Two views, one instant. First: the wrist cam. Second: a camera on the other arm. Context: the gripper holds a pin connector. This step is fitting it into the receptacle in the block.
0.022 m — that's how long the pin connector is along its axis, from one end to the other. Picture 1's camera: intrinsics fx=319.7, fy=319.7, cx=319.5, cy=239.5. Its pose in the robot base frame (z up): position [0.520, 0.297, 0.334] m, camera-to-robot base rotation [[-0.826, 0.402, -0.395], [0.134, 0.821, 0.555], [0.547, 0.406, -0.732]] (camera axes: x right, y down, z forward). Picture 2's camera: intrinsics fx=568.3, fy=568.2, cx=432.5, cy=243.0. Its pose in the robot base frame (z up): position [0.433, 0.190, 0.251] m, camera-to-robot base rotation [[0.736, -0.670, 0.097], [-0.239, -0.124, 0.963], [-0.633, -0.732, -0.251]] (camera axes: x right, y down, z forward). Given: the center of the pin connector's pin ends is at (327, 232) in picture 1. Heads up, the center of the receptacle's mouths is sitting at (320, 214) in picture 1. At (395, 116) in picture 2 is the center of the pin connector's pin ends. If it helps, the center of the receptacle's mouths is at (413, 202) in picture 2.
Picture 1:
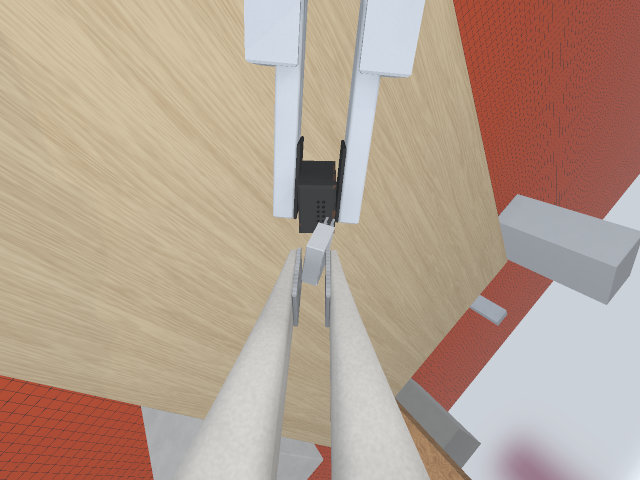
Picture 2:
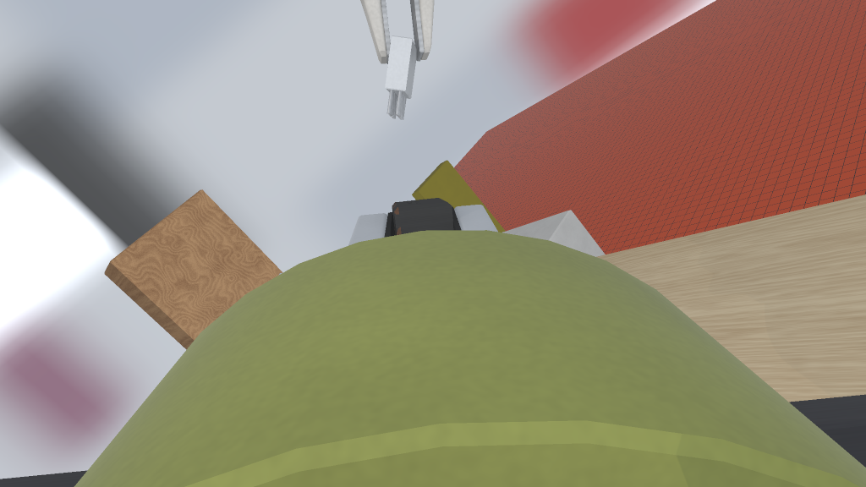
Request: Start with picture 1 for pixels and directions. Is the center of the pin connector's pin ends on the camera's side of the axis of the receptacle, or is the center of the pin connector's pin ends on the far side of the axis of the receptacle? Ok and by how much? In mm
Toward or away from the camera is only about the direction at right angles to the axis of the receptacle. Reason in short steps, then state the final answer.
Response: Picture 1: tip at (327, 232), receptacle at (320, 214)
Picture 2: tip at (395, 116), receptacle at (413, 202)
Let g be the gap along the axis, d the offset away from picture 1's camera, and s the offset to the right in picture 1
s ≈ 3.1 mm
In picture 1 it looks 6.9 mm out along the axis: 0.5 g + 0.86 d - 0.02 s = 6.9
In picture 2 it looks 26.5 mm out along the axis: 1.0 g + 0.07 d = 26.5
Solving: g = 27.0 mm, d = -7.6 mm
Answer: 7.6 mm to the camera's side
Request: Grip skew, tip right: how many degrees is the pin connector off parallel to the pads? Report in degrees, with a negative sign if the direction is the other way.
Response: 14
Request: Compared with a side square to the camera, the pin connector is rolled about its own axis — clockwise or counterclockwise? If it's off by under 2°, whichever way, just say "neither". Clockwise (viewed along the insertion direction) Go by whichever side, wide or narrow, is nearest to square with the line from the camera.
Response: counterclockwise
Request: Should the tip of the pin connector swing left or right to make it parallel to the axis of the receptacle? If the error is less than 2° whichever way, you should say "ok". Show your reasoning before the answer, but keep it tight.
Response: Tip at (327, 232)
20 mm back along its center line: (313, 263)
If it were straight, that would be at (327, 264)
The difference has a component of 14.1 px left
At about 2.96 px/mm, that's 14.1 / 2.96 = 4.8 mm
Its rear end leans asin(4.8 / 20) = 14° that way, so its tip points right
Answer: left
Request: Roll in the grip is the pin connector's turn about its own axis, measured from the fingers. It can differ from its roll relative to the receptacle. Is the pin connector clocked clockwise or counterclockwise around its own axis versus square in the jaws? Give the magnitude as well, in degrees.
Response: 9° clockwise
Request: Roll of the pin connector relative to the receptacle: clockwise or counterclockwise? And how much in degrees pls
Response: 9° clockwise
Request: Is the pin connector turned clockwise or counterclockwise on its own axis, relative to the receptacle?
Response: clockwise
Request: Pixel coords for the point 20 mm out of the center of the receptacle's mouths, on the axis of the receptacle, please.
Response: (319, 238)
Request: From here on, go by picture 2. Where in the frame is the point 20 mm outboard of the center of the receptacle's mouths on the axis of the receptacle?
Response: (406, 140)
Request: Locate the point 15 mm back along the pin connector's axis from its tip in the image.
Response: (402, 66)
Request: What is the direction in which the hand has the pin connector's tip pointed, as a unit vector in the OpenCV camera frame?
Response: [-0.14, 0.98, 0.12]
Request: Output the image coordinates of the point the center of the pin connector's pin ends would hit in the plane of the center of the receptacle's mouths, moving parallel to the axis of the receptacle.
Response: (404, 205)
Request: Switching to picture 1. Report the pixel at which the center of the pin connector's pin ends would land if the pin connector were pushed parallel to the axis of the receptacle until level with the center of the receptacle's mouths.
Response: (327, 199)
